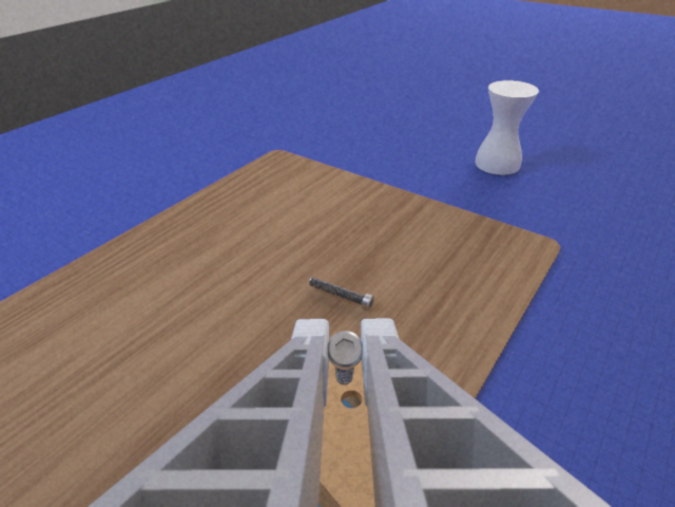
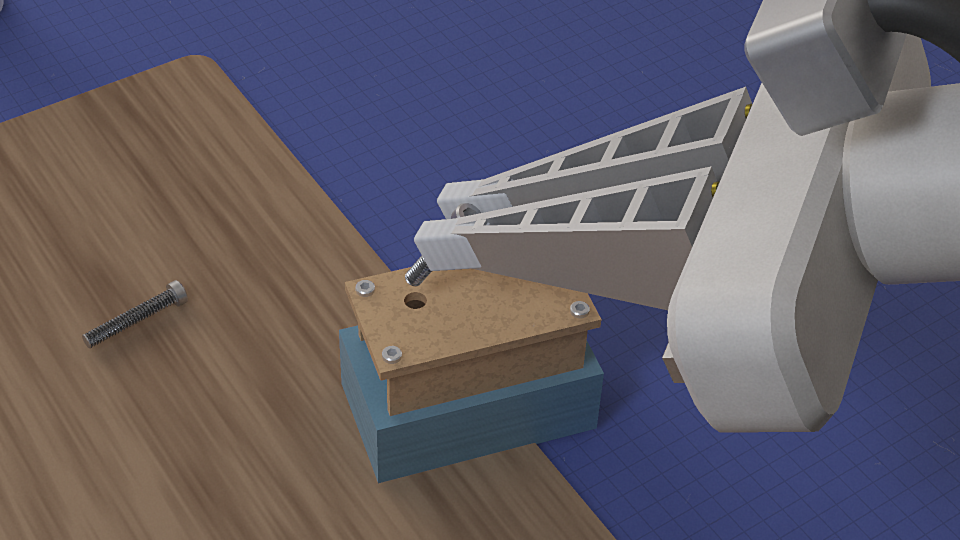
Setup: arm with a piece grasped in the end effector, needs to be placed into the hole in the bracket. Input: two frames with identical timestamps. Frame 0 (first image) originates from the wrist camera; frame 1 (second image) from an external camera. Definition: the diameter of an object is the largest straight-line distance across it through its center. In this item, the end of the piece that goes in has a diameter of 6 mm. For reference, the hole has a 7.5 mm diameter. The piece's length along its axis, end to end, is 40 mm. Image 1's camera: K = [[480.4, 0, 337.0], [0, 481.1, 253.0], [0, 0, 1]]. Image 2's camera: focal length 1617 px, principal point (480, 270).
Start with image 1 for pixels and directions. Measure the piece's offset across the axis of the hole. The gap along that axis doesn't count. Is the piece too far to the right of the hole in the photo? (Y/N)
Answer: N

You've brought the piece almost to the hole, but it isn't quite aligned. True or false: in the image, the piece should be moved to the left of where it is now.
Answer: False

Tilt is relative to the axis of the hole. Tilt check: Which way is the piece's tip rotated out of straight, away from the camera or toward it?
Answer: The tip is rotated 28° away from the camera.
